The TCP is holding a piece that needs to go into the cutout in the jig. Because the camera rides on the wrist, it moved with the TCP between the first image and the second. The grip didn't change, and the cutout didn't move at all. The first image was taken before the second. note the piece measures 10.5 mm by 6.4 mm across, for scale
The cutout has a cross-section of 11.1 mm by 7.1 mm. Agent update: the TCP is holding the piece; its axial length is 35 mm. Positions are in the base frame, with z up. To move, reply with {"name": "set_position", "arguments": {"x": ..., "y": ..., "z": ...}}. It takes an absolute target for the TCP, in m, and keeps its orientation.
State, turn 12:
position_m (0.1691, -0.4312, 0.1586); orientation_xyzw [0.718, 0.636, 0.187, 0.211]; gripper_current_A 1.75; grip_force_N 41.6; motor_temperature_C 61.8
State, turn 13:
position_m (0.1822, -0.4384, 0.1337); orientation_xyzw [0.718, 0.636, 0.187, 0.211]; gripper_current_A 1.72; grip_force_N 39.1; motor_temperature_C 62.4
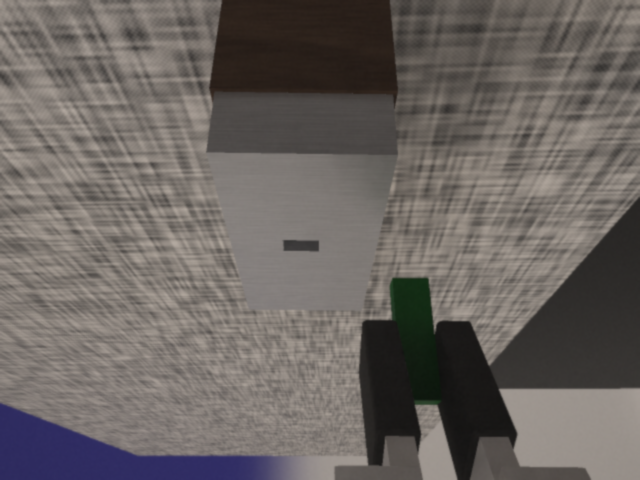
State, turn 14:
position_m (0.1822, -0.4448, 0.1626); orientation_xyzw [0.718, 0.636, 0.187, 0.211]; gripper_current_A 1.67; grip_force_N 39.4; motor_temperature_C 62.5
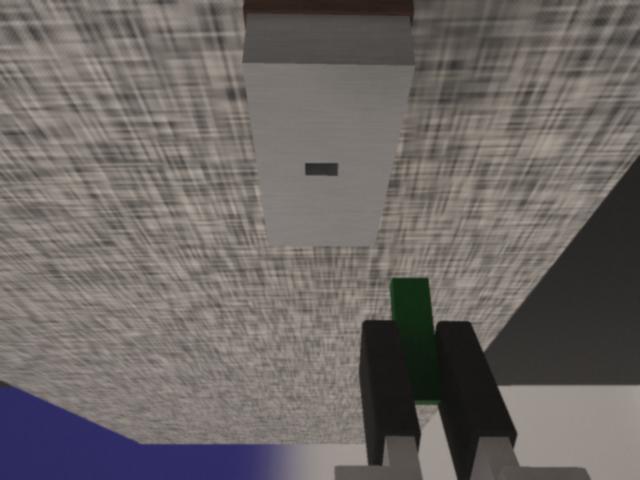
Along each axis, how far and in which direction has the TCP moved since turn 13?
(0.0000, -0.0064, 0.0289)
